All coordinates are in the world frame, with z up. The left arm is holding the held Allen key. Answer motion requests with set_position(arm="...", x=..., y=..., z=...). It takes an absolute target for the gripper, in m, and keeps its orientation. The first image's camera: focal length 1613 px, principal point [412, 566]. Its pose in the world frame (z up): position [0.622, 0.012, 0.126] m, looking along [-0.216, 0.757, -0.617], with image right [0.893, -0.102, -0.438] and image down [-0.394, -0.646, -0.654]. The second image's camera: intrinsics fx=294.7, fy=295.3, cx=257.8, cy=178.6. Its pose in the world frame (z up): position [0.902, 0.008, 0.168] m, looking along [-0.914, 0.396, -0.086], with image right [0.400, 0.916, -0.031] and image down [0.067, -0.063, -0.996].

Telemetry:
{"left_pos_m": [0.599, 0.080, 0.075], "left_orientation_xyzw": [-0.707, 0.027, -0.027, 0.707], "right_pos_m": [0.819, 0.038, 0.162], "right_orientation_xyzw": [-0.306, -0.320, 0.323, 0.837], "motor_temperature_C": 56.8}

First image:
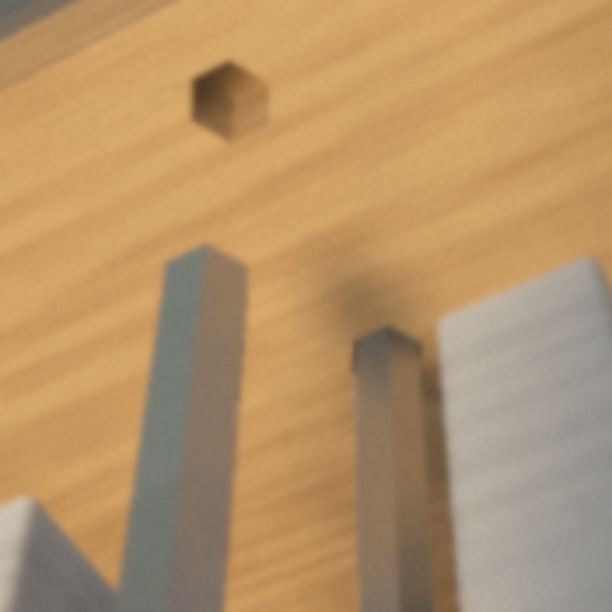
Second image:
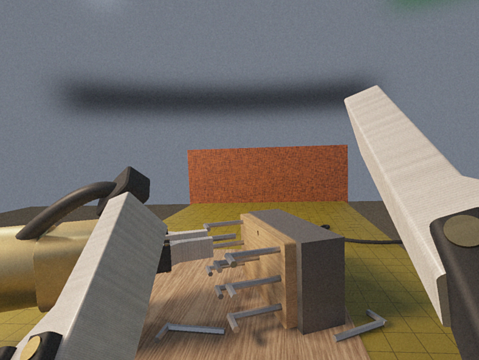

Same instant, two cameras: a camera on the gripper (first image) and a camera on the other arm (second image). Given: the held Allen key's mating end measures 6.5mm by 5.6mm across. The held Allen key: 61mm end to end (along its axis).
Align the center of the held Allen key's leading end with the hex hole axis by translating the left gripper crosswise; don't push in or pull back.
set_position(arm="left", x=0.599, y=0.080, z=0.075)

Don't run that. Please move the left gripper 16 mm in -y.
set_position(arm="left", x=0.599, y=0.064, z=0.075)
